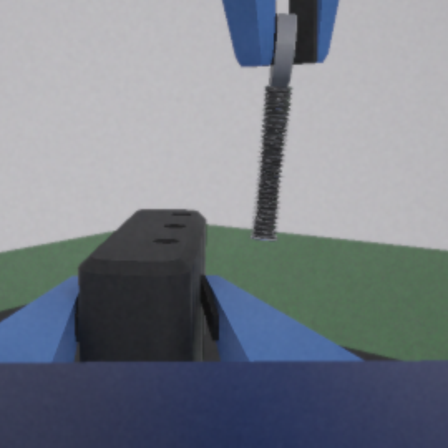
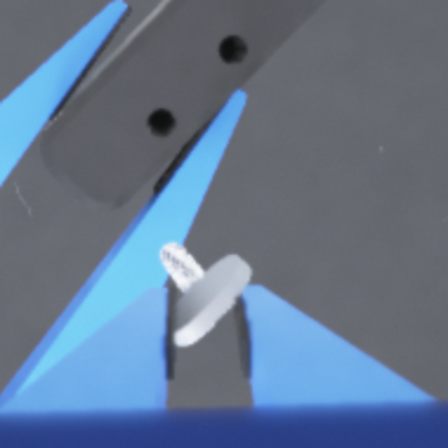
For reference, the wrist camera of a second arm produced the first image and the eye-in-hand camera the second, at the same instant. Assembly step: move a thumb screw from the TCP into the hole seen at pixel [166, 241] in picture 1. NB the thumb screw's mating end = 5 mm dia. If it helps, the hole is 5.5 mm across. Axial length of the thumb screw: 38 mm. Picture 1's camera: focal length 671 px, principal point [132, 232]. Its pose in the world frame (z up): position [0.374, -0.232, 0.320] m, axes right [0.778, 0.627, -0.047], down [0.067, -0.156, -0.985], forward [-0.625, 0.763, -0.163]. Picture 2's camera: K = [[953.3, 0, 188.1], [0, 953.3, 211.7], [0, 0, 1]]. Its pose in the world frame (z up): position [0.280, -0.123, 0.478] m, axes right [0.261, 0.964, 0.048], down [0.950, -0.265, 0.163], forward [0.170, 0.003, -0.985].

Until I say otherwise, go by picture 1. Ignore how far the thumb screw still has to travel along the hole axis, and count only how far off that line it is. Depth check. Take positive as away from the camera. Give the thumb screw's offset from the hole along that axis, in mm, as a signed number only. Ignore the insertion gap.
-17.1
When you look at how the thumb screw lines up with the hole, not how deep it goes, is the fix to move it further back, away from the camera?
Yes
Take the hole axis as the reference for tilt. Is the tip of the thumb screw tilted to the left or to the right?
The tip is tilted to the left.
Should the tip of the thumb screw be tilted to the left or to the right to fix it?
The tip should be tilted to the right.
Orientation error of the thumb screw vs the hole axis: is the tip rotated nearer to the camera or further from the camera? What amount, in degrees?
4.7 deg nearer
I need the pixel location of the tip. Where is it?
[263, 239]
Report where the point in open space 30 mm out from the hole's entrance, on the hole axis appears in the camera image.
[167, 92]
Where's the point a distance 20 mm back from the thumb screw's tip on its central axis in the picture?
[275, 125]
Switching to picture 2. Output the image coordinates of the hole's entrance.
[161, 123]
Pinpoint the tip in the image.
[172, 254]
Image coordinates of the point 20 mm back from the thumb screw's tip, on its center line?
[192, 281]
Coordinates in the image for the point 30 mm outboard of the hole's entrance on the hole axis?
[171, 142]
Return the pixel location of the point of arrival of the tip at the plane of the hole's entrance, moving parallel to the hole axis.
[171, 250]
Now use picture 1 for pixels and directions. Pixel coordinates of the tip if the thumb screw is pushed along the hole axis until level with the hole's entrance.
[262, 260]
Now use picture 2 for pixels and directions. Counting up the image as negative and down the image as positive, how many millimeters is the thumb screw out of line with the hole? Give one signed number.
+25.0 mm
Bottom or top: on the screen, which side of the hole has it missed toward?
bottom
